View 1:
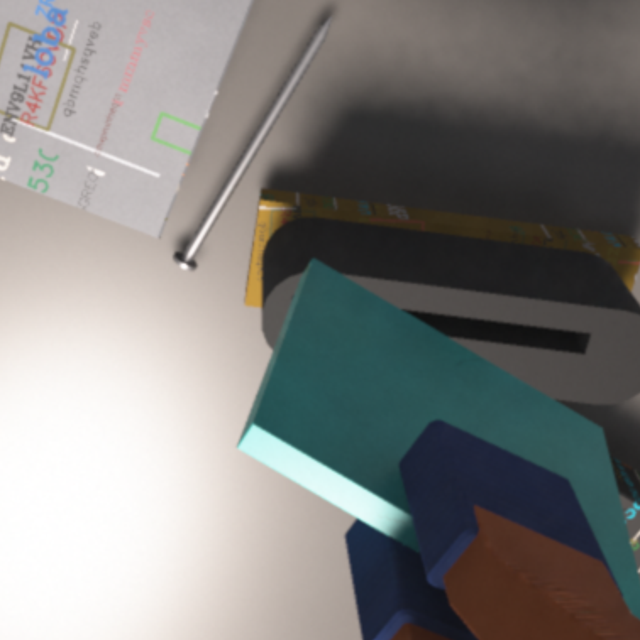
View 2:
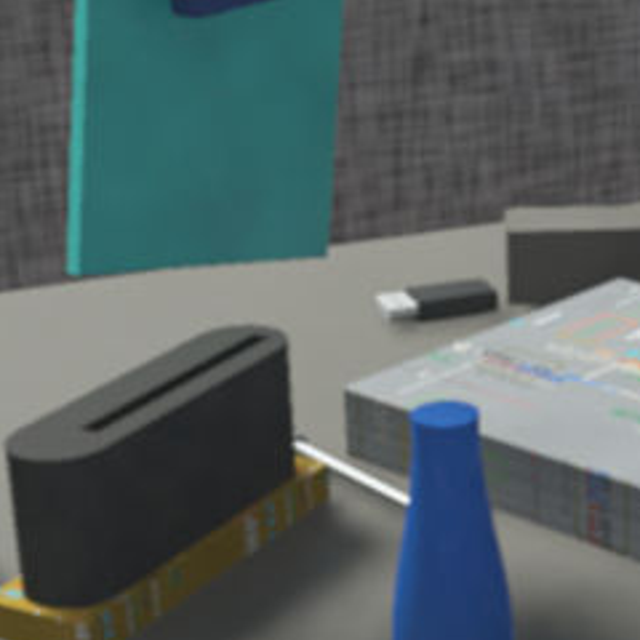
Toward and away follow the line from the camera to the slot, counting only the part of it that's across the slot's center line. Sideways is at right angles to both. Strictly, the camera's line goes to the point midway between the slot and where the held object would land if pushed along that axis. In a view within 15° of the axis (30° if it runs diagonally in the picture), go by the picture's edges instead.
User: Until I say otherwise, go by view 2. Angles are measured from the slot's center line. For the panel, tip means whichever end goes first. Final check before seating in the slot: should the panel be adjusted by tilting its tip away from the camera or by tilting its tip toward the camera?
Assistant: It should be adjusted by tilting its tip 6° away from the camera.

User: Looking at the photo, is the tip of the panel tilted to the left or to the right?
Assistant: To the left.

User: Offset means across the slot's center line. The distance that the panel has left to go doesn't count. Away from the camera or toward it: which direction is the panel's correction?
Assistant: Away from the camera.

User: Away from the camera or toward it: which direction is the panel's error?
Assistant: Toward the camera.

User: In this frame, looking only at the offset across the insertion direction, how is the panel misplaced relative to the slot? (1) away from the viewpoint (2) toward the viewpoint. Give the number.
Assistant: 2

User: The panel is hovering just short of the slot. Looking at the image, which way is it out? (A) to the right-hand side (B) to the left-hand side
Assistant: A
